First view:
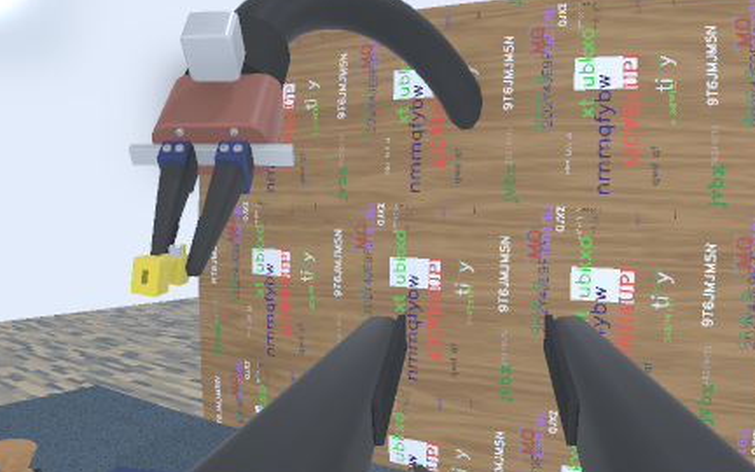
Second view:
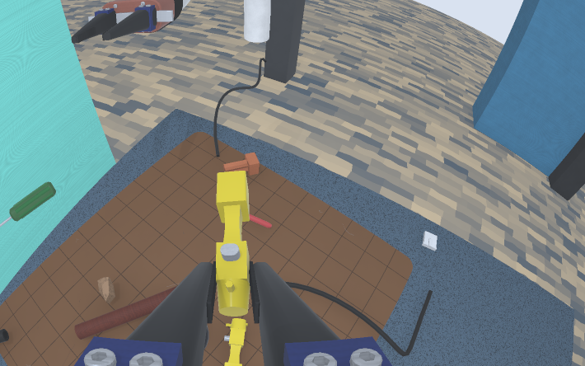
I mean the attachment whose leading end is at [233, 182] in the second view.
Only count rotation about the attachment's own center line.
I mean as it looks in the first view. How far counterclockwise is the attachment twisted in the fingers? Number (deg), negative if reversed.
-7
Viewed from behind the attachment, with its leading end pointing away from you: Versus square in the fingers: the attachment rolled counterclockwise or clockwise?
Counterclockwise
